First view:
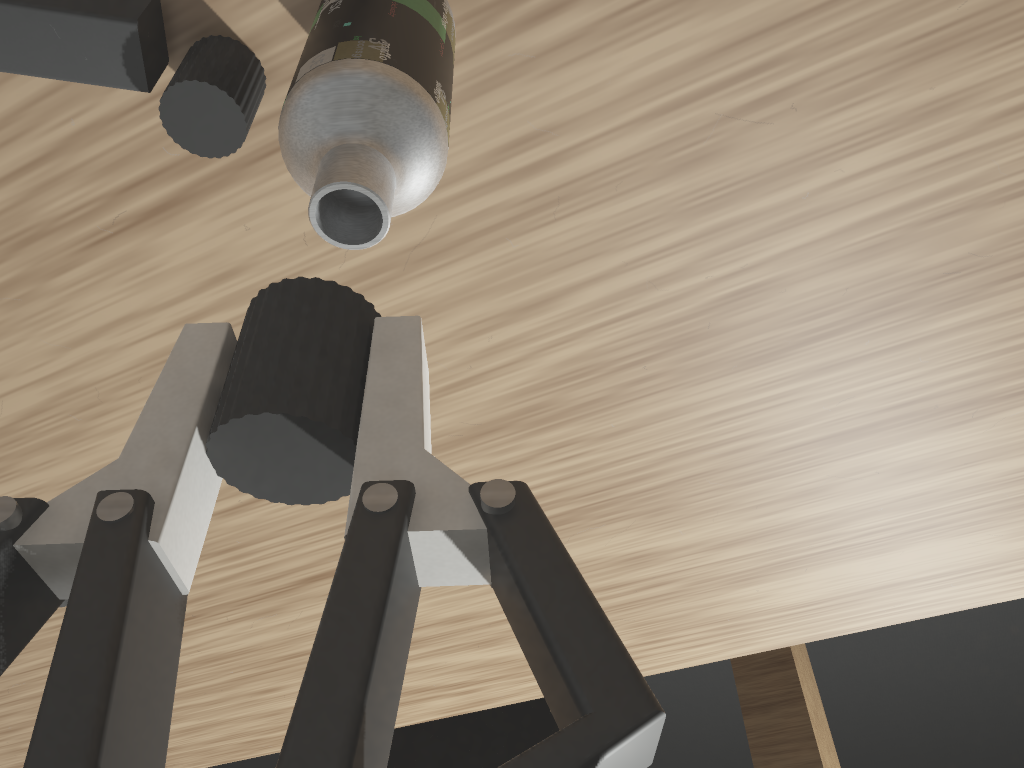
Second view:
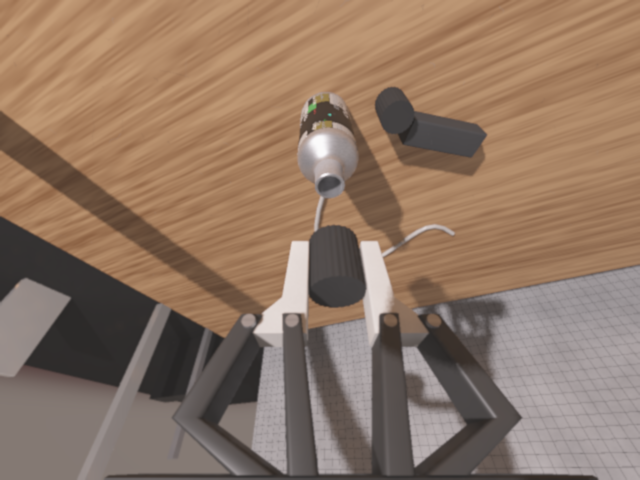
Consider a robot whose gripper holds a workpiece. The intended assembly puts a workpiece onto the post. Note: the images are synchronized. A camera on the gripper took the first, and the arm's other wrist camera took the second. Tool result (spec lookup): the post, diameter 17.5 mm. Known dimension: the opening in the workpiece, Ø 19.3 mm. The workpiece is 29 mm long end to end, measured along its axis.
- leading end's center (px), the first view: (317, 328)
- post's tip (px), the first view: (349, 218)
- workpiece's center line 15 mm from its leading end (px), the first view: (302, 393)
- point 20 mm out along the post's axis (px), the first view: (336, 277)
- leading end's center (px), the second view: (333, 242)
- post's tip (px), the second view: (329, 186)
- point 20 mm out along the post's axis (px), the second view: (331, 209)
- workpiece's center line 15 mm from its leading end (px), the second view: (335, 266)
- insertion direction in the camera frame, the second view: [-0.01, -0.74, 0.67]
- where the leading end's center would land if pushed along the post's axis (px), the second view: (329, 193)
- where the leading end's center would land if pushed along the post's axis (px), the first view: (345, 200)

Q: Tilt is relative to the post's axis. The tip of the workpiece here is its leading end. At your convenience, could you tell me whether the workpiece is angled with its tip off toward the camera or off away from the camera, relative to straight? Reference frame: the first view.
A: Toward

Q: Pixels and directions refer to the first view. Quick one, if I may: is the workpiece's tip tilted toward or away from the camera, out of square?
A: Toward

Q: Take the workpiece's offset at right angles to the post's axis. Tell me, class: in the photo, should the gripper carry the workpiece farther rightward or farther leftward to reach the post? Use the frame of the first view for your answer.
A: It should carry it farther rightward.

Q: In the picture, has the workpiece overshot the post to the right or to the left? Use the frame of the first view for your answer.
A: It has overshot to the left.

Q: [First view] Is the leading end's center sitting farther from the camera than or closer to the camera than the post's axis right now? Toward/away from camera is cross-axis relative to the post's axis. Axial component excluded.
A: closer

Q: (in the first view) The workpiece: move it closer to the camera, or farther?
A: Farther

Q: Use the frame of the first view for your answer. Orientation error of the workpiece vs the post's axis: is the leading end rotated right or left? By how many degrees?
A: 0°

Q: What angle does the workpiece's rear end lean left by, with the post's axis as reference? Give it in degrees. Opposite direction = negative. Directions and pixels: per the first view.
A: 0

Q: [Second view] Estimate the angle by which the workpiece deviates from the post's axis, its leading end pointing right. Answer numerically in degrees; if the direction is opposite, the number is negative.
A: -1

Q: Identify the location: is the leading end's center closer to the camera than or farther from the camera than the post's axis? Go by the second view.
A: farther
